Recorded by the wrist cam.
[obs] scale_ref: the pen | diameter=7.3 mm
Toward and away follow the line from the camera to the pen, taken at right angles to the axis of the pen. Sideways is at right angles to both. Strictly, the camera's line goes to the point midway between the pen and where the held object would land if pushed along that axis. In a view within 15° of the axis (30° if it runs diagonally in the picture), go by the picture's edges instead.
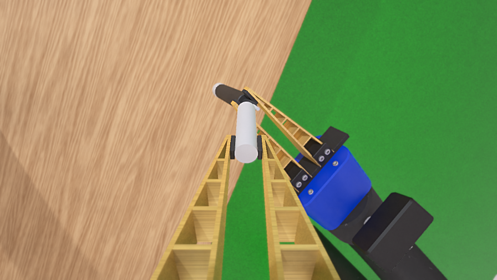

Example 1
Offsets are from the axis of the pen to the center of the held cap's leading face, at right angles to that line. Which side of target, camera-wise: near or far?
Near.
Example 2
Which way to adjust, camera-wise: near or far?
Far.
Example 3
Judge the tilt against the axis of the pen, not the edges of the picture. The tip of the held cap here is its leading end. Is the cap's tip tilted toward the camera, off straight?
No.
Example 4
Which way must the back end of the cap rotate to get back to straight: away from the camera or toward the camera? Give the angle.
Away from the camera, 11°
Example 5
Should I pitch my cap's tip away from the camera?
No.
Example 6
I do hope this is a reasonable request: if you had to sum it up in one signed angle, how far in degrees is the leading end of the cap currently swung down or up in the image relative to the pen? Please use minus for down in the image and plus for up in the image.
+22°
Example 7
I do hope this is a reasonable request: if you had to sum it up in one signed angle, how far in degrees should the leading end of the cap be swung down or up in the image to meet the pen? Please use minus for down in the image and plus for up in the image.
-22°
